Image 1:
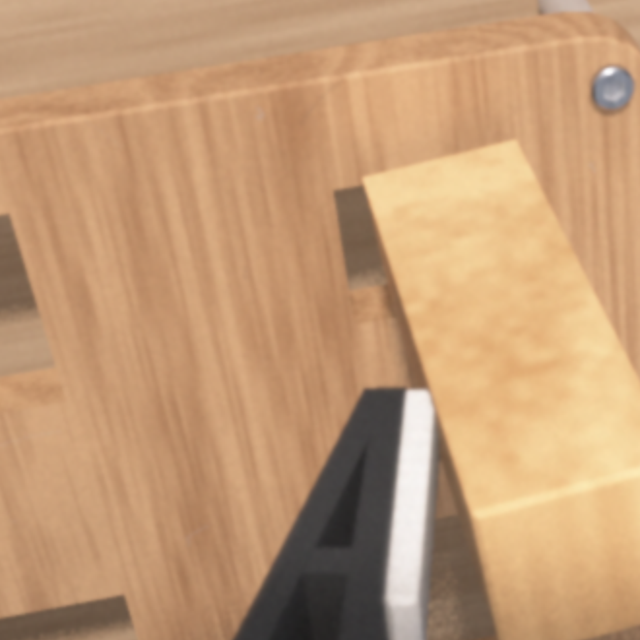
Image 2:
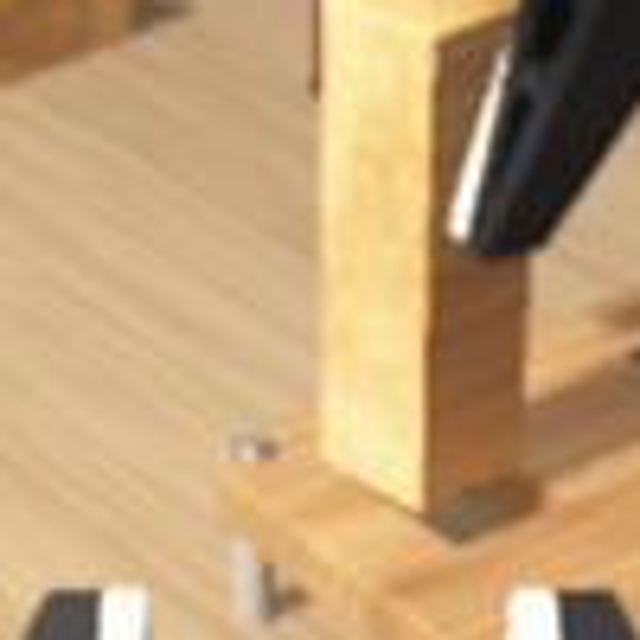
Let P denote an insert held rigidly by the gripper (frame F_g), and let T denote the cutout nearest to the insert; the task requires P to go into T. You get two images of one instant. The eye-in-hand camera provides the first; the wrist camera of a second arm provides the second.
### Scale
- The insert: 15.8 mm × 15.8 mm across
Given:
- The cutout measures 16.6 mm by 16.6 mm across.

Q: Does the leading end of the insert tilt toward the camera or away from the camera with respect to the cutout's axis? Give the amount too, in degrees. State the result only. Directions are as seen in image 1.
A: 0°
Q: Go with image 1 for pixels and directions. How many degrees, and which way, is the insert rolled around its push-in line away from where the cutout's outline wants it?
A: 5° counterclockwise.
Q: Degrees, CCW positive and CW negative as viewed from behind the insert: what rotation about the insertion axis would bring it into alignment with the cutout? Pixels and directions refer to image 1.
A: -5°
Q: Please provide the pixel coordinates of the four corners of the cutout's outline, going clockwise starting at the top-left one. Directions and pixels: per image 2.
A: [365, 484], [475, 441], [569, 502], [456, 548]
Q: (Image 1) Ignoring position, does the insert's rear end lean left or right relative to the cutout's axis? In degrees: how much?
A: right, 1°
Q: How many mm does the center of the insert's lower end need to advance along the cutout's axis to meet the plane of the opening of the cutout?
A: 4 mm
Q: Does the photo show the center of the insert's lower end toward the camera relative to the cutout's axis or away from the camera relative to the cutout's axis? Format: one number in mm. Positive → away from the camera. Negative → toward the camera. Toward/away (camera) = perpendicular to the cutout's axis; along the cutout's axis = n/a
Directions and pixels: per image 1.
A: -4
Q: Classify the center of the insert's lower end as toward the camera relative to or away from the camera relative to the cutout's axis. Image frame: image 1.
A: toward
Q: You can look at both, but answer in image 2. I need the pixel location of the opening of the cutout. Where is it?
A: [466, 493]
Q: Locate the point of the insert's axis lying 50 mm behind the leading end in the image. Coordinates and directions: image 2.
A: [433, 38]
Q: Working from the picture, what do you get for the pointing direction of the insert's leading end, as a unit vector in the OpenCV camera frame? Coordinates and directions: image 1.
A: [-0.22, -0.57, 0.79]
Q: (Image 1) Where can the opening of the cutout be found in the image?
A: [421, 246]
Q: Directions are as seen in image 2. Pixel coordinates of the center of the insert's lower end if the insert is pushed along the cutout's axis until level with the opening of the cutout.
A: [420, 492]
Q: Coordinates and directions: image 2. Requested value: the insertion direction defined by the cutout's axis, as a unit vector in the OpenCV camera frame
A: [0.00, 0.81, 0.59]
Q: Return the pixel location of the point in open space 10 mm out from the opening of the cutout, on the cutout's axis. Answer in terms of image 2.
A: [471, 417]
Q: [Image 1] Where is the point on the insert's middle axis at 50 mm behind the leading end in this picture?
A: [574, 528]
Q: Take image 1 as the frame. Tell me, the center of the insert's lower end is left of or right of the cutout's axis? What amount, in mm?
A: right, 4 mm
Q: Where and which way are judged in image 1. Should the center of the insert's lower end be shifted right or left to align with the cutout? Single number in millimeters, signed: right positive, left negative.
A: -4
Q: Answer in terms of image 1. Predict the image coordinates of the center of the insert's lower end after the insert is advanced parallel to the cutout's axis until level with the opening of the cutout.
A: [445, 206]
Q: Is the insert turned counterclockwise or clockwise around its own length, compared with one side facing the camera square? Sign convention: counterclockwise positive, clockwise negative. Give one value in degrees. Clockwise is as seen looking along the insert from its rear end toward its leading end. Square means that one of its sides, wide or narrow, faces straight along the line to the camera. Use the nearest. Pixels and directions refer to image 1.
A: -9
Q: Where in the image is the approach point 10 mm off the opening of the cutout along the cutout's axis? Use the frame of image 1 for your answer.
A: [437, 295]
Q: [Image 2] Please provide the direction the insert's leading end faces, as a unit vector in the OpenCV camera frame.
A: [0.02, 0.81, 0.58]
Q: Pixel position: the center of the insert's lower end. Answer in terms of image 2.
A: [422, 464]
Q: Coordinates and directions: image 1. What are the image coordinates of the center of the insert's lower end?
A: [452, 224]
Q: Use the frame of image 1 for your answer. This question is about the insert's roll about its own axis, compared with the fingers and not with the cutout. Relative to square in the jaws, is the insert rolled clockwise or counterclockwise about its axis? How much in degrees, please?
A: counterclockwise, 8°
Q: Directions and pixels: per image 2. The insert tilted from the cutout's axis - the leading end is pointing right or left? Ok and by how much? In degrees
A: right, 1°
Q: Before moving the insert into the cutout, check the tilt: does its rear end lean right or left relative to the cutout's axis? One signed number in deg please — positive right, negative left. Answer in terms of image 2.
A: -1
